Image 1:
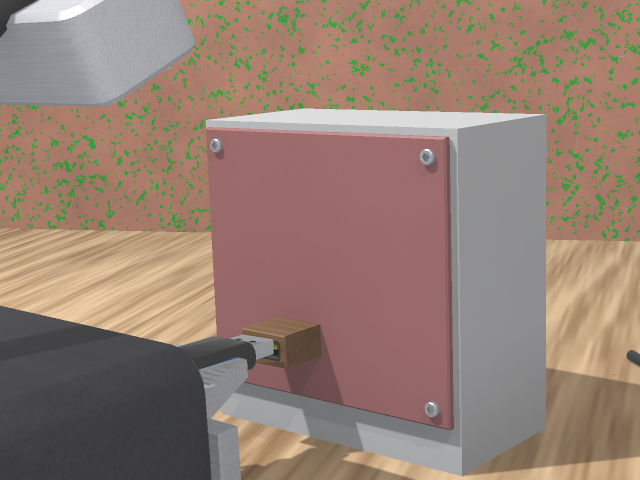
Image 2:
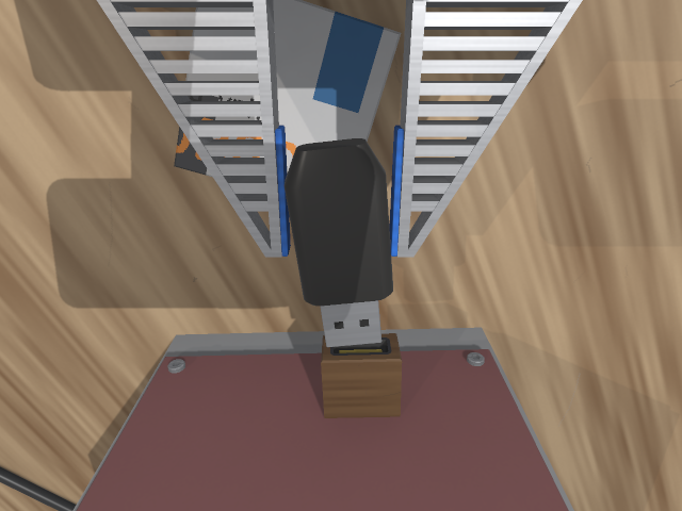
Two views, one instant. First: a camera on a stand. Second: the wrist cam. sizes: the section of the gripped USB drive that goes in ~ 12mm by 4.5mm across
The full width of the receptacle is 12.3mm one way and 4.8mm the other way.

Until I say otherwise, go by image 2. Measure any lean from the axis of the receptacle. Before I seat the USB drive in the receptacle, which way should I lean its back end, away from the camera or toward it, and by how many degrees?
Away from the camera, by 2 degrees.
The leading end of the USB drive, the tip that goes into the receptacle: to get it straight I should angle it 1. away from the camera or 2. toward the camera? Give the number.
2
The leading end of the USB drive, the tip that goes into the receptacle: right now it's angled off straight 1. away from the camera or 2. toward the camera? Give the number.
1
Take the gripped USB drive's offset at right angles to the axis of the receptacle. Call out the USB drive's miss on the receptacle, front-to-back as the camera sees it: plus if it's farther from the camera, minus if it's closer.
-2.5 mm
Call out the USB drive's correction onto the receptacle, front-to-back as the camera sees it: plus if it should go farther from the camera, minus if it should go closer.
+2.5 mm
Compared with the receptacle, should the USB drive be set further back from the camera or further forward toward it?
Further back
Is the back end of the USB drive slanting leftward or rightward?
It slants leftward.
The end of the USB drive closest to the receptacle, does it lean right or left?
It leans right.
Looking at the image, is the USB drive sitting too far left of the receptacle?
Yes
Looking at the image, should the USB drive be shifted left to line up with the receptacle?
No
